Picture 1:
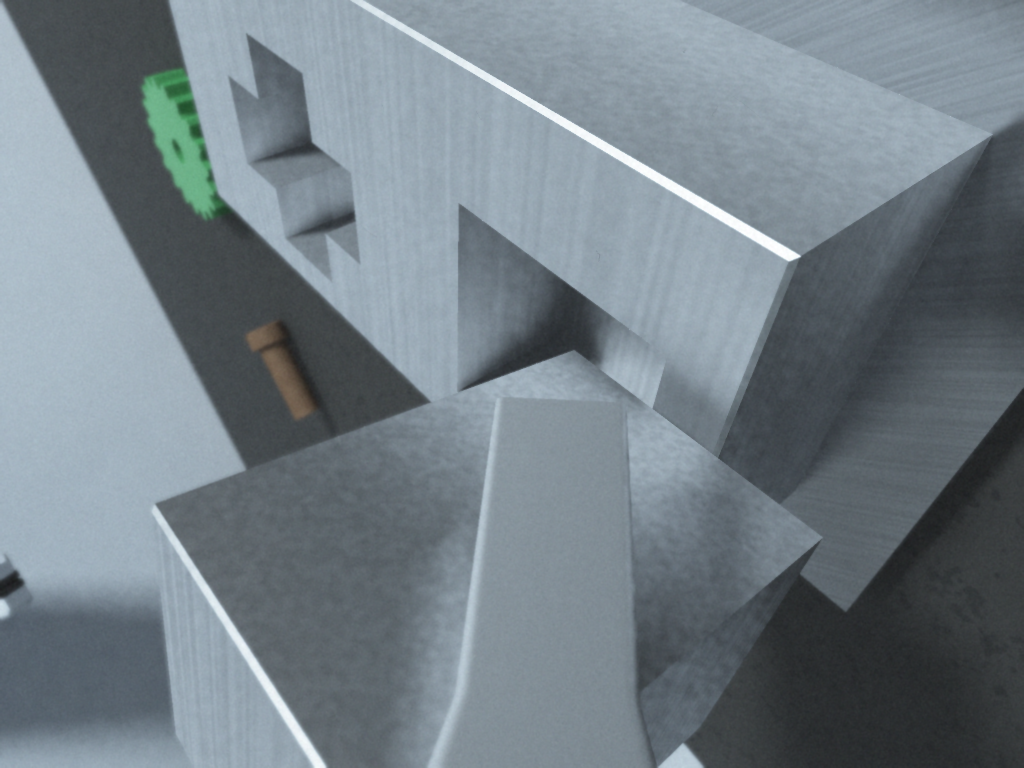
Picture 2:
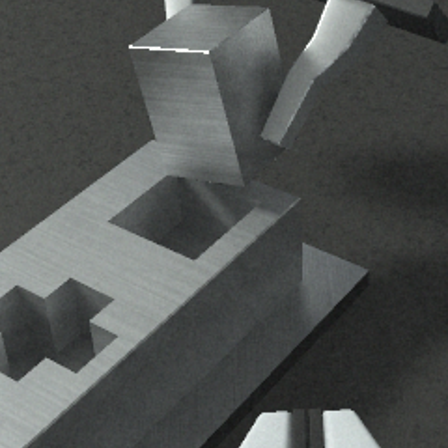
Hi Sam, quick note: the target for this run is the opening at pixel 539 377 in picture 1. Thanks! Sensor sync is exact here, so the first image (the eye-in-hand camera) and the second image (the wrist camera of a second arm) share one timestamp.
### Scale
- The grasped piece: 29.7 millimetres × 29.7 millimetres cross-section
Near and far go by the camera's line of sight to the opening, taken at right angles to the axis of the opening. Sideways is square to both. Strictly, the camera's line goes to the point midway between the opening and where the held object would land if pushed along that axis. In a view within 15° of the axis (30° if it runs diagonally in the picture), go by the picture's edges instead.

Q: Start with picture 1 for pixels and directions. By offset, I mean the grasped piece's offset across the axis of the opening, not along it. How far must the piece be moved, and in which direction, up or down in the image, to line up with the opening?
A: 21.3 mm up
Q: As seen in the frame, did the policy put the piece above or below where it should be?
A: Below
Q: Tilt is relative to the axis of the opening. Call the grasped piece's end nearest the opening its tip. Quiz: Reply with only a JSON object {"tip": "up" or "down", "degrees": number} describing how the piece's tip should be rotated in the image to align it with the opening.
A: {"tip": "up", "degrees": 6}
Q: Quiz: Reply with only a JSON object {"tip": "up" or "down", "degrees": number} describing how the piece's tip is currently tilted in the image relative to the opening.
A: {"tip": "down", "degrees": 6}
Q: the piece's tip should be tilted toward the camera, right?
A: yes
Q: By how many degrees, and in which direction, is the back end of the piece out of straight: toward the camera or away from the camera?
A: 11°, toward the camera
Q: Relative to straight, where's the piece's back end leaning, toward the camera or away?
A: It's leaning toward the camera.
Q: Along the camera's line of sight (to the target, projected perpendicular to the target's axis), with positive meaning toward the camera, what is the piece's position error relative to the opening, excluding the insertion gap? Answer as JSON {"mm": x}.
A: {"mm": 9.1}
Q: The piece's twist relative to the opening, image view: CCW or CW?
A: CCW
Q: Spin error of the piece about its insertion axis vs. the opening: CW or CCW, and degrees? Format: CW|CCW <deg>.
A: CCW 2
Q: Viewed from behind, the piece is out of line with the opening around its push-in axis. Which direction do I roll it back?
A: Clockwise
